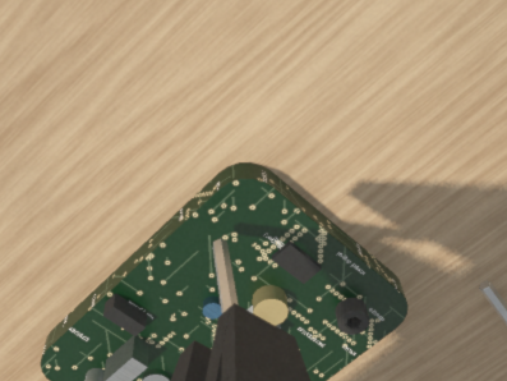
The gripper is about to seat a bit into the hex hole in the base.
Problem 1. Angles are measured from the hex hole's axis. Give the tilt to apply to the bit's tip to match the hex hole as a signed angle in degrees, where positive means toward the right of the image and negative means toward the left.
+5°

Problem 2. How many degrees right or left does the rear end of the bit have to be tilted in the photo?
5° left.

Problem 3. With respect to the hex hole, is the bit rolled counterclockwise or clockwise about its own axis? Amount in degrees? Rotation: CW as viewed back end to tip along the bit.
Hard to tell from this view: somewhere between 7° clockwise and 22° counterclockwise. A closer look or another angle would help.

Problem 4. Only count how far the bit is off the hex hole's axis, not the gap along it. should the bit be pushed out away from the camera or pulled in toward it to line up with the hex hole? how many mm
pushed out away from the camera, 28.5 mm

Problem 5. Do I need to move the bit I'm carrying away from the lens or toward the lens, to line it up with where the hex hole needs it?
I need to move it away from the lens.

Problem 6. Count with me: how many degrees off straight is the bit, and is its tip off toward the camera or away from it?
4 degrees, away from the camera.
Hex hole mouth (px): (354, 323)
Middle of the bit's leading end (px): (219, 244)
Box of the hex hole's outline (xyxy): [346, 318, 361, 329]
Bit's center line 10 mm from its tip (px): (224, 271)
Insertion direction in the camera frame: [-0.07, -0.55, 0.83]
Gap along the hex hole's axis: 3.1 mm
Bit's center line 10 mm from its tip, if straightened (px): (220, 275)
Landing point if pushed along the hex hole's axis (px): (219, 236)
